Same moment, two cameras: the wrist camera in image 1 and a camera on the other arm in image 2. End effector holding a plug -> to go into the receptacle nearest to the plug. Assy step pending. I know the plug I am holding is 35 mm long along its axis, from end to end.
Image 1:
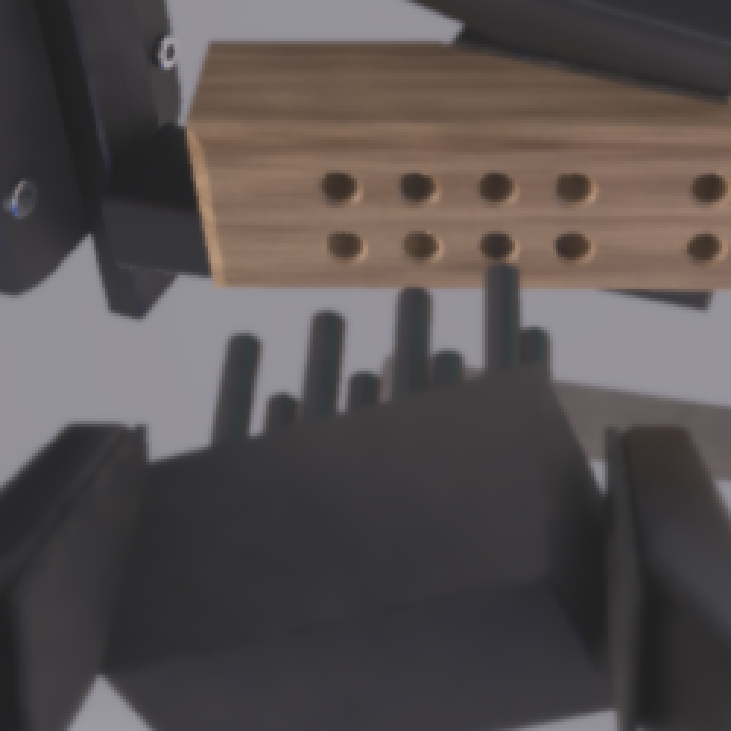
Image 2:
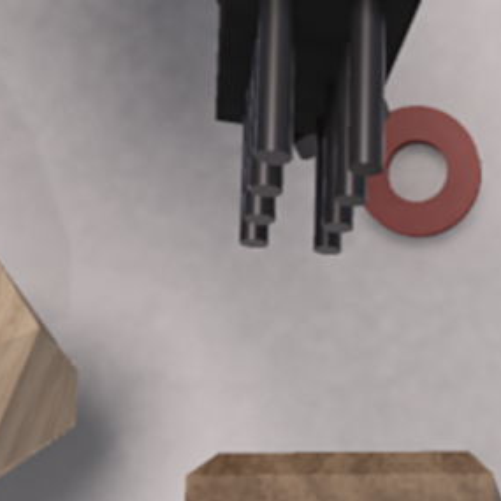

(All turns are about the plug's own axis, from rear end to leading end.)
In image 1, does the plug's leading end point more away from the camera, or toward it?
away

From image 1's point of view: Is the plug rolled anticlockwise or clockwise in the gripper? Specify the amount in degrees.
anticlockwise, 19.0°
